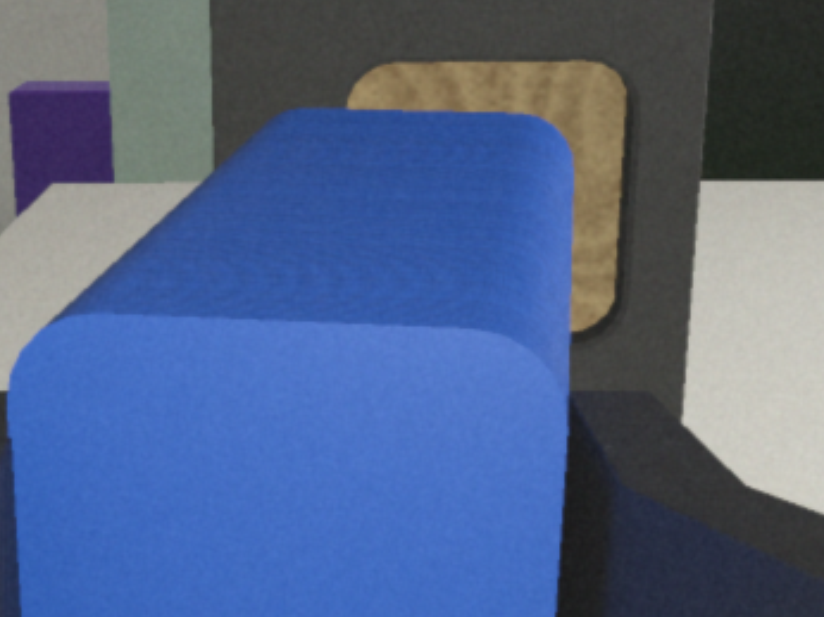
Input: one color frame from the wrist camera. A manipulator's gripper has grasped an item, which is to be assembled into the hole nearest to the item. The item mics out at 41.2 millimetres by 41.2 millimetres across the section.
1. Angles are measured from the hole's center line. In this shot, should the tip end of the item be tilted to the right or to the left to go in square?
It should be tilted to the left.
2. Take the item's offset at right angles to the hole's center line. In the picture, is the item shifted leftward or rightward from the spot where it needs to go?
It's shifted leftward.
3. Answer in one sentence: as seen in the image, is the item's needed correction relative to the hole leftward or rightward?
Its needed correction is rightward.
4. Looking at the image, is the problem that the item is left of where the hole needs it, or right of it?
It's left of it.
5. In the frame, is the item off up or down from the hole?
down
